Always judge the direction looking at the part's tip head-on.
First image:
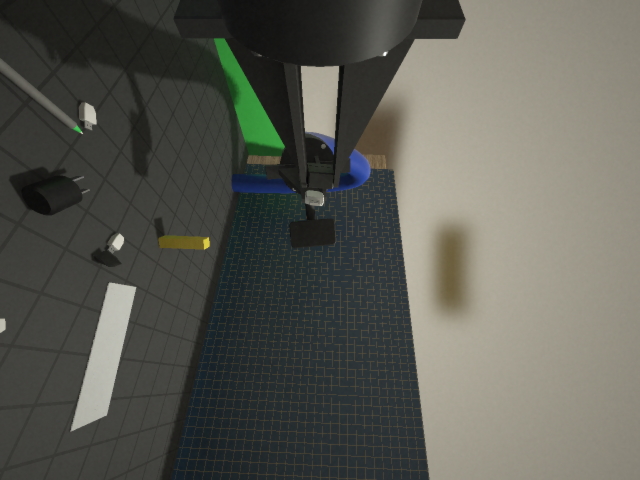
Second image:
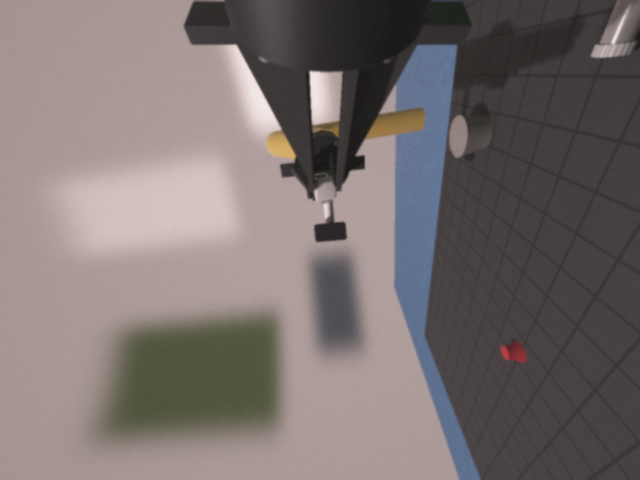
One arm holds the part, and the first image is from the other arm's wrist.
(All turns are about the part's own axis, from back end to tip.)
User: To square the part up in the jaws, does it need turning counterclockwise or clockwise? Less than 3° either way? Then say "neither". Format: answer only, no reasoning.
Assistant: Counterclockwise
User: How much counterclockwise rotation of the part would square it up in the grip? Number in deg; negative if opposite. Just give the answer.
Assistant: 12
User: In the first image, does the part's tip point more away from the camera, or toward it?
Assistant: Toward
